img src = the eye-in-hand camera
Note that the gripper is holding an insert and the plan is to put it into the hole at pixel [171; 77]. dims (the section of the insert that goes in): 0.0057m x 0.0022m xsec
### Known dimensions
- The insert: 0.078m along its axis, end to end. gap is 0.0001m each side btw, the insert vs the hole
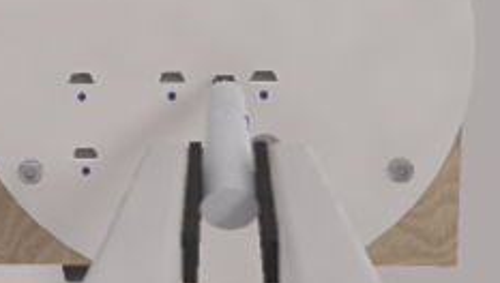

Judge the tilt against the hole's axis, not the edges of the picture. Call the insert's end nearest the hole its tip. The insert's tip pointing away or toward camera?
away
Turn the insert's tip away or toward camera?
toward
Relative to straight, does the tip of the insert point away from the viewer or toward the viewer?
away
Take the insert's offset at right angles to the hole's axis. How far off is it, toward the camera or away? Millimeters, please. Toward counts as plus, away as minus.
+1.6 mm
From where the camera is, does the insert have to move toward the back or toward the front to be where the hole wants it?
back
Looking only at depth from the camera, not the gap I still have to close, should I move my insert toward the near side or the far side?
Toward the far side.
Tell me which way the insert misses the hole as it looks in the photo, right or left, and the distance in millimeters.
Right, 11.7 millimeters
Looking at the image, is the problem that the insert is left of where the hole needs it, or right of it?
It's right of it.
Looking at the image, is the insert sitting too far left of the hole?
No
